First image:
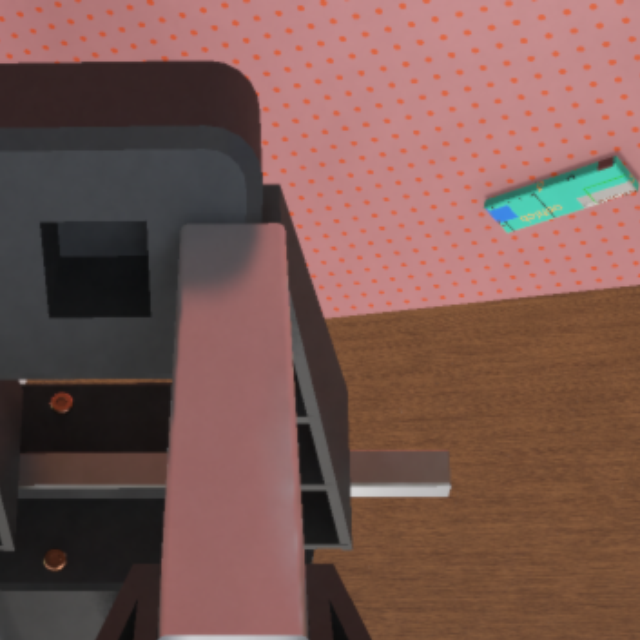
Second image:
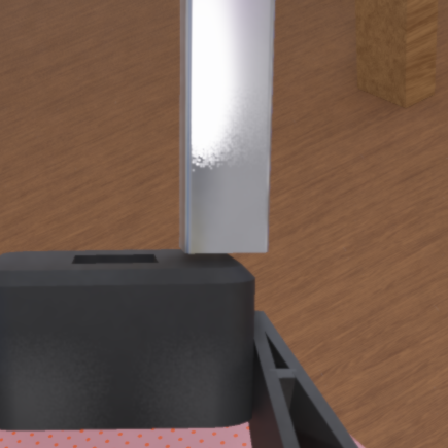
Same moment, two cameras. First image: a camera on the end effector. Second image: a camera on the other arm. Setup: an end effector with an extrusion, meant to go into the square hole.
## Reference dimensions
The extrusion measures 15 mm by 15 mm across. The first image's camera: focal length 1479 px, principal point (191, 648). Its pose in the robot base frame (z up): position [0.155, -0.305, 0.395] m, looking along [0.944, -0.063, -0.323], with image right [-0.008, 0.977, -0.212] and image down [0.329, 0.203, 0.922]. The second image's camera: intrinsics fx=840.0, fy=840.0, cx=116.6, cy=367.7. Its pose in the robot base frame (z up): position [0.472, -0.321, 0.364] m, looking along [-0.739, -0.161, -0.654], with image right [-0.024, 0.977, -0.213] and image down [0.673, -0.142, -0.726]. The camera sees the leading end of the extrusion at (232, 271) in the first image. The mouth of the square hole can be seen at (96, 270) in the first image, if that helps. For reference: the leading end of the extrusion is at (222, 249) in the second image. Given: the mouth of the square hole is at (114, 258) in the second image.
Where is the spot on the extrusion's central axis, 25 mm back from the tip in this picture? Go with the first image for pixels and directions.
(232, 360)

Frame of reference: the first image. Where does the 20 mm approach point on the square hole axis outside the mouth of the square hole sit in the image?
(86, 339)

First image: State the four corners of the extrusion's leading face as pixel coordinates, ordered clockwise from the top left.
(180, 224), (285, 223), (283, 317), (182, 318)

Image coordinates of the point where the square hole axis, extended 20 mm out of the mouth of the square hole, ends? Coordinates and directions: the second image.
(113, 148)

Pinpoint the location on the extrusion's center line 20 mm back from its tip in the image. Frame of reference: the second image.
(223, 138)

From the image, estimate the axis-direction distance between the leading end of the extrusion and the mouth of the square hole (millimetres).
1.4

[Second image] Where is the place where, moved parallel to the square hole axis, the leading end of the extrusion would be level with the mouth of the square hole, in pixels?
(221, 257)

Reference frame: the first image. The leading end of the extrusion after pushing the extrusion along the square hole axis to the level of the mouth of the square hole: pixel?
(232, 267)

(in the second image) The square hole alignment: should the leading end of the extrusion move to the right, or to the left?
left

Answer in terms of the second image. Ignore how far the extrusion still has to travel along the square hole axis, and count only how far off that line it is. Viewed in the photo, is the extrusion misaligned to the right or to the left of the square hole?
Right

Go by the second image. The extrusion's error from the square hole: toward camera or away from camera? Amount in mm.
Away from camera, 1.6 mm.
